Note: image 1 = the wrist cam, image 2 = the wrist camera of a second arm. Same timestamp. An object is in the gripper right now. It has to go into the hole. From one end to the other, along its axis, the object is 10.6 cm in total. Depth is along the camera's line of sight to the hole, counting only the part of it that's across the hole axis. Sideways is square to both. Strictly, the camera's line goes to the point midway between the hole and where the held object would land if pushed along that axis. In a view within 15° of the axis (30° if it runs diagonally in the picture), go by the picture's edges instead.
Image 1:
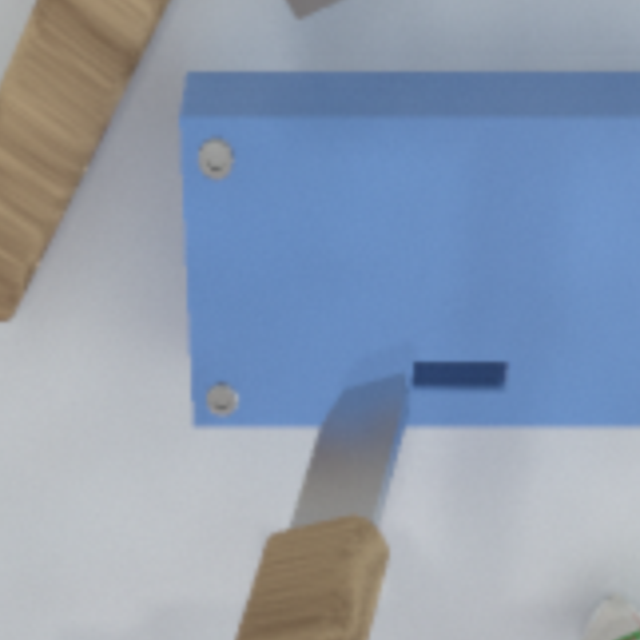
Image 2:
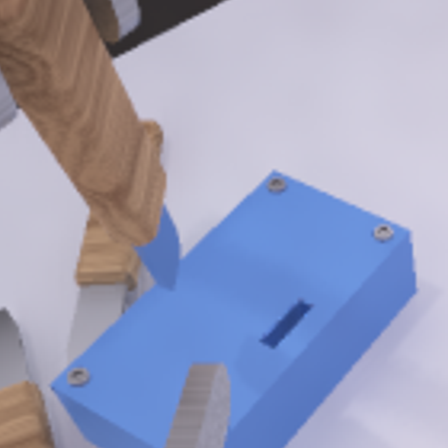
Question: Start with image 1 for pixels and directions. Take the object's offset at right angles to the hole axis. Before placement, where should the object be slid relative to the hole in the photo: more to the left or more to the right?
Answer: It should be slid more to the right.
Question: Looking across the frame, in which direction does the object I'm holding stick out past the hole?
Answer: To the left.
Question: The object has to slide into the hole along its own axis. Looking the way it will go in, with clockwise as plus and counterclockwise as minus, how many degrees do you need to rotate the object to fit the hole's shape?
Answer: +27°
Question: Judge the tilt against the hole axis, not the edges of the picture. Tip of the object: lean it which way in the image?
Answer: Left
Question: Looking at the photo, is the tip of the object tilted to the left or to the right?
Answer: To the right.
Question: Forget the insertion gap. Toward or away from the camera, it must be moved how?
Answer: Away from the camera
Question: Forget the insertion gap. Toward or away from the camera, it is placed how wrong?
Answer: Too much toward the camera
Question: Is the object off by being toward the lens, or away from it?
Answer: Toward the lens, 17 mm.
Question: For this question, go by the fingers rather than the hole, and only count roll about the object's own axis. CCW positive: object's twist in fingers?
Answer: +29°
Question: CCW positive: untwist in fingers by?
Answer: -29°
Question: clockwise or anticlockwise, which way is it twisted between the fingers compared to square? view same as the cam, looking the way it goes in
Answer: anticlockwise
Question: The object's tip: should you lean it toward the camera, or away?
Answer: away
